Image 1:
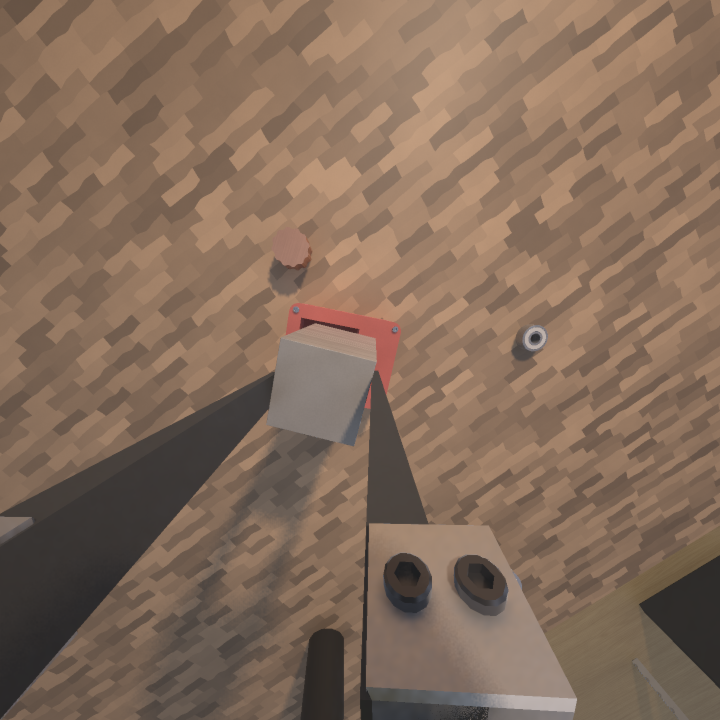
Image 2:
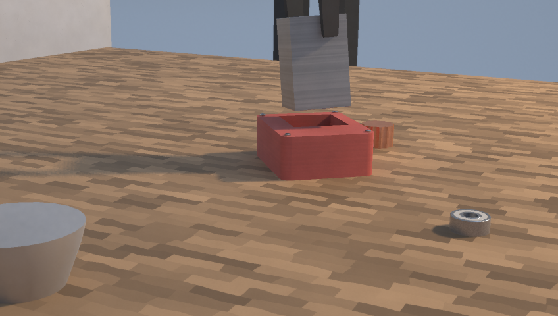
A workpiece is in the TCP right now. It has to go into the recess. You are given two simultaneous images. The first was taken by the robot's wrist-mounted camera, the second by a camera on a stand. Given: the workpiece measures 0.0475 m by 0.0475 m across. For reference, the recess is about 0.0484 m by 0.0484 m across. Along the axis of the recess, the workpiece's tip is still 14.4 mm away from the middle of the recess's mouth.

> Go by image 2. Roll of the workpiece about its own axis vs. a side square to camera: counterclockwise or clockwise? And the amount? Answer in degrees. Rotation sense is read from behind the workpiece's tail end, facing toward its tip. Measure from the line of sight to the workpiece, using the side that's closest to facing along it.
Counterclockwise, 14.8°
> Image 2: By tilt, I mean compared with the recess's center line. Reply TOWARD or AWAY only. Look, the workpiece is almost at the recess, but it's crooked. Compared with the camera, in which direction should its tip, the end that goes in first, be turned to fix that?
AWAY
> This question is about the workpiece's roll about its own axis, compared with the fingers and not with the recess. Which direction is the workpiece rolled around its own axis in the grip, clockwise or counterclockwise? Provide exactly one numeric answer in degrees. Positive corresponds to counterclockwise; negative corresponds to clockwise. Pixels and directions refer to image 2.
-15.5
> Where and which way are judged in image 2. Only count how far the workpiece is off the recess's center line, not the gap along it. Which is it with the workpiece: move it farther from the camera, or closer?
Move it farther from the camera, 11.9 mm.
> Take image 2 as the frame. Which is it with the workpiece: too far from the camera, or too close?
Too close to the camera, 11.9 mm.
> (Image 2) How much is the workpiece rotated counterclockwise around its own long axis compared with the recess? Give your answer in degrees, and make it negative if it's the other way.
-2.3
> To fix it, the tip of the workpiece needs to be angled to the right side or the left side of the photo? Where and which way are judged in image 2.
It needs to be angled to the left side.
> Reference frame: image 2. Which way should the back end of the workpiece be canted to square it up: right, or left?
It should be canted right.
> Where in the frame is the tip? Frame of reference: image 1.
(338, 359)
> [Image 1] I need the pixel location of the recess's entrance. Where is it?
(325, 351)
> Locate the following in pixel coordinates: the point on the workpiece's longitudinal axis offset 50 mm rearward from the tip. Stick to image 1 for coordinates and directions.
(327, 379)
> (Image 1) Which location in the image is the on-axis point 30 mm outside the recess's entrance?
(322, 358)
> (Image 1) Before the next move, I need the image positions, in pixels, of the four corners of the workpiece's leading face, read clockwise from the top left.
(315, 323), (375, 338), (361, 394), (304, 380)
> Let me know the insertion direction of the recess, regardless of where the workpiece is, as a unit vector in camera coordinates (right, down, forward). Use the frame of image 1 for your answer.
[-0.06, -0.20, 0.98]
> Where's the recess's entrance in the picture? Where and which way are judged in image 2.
(313, 120)
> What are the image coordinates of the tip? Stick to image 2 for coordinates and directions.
(315, 106)
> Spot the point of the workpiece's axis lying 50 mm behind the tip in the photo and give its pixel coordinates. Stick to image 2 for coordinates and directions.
(312, 46)
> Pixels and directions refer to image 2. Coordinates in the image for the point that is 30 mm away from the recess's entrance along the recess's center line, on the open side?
(313, 85)
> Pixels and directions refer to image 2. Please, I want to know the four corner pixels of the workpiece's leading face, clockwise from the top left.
(282, 106), (334, 102), (351, 106), (295, 111)
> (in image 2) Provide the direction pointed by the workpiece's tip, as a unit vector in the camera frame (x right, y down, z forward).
[0.07, 0.99, 0.16]
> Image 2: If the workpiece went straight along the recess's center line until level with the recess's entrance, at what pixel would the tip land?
(315, 123)
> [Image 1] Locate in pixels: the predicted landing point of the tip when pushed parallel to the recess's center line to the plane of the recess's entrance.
(339, 356)
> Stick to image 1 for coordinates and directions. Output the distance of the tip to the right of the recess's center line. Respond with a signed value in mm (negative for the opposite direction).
11.4
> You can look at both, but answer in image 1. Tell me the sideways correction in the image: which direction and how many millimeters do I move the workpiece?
Left, 11.4 mm
